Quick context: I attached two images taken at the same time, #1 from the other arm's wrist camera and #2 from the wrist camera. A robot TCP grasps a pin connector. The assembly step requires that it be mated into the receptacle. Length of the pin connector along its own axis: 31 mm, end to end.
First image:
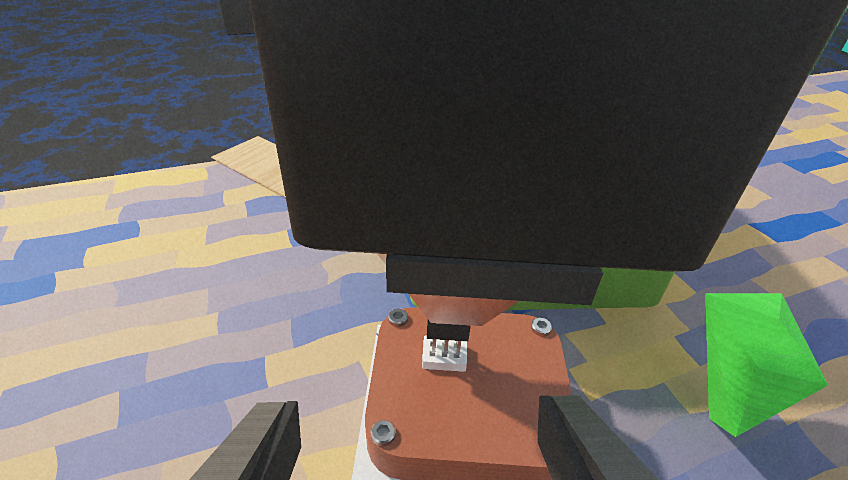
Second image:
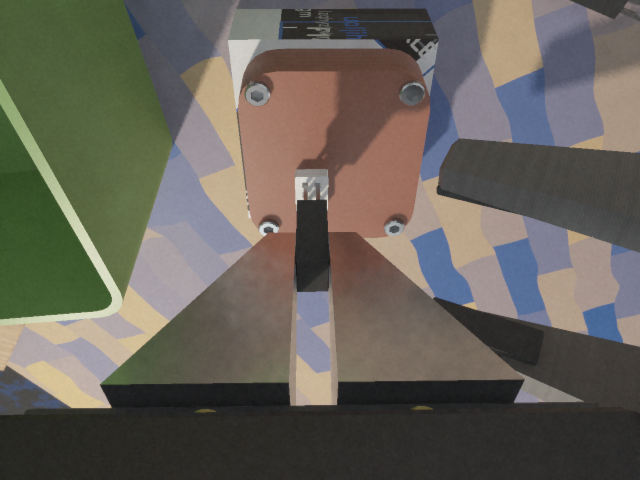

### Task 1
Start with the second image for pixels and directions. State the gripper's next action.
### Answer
It's lined up and straight, so guide it straight in.
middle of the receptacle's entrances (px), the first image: (445, 349)
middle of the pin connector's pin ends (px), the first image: (445, 347)
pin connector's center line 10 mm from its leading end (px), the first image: (448, 324)
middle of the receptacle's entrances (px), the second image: (311, 194)
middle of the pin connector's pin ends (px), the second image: (311, 196)
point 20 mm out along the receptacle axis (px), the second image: (312, 243)
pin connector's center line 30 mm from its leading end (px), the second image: (312, 274)
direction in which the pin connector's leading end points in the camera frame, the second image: [-0.02, -0.69, 0.72]
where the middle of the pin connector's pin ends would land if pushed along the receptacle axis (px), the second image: (311, 194)
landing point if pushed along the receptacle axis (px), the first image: (445, 349)
